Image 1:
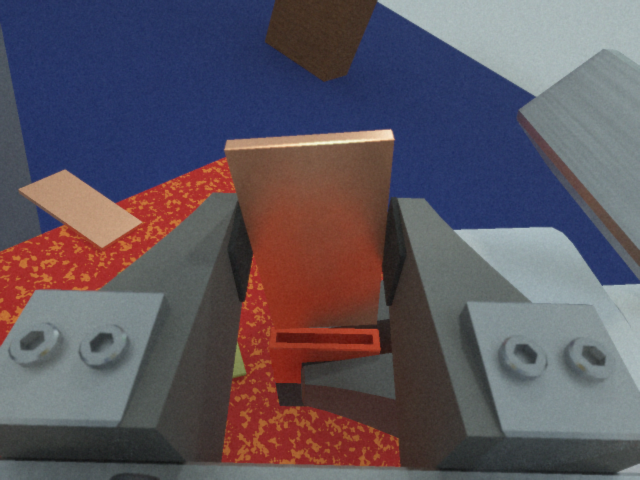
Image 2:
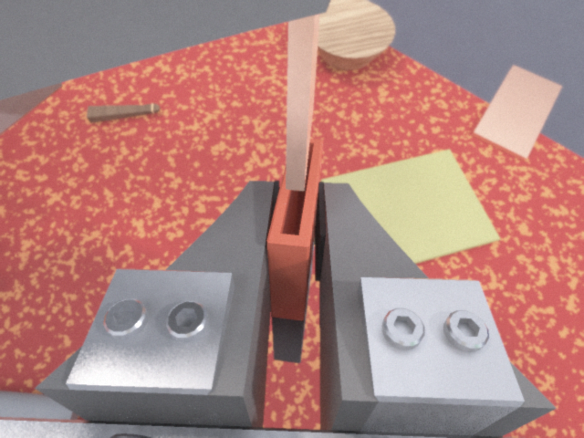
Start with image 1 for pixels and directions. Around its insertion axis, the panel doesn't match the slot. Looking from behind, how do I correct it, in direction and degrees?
Clockwise by 2°
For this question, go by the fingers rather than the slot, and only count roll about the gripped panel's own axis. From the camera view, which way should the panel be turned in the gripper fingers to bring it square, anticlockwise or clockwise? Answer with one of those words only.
clockwise
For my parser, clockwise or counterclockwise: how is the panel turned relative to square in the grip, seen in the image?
counterclockwise
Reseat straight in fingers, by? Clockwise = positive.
+2°
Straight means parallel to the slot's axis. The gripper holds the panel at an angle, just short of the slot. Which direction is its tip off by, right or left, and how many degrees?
Right, 4 degrees
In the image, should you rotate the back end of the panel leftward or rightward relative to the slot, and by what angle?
Rightward, 4°
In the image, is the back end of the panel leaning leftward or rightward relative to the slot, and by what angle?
Leftward, 4°
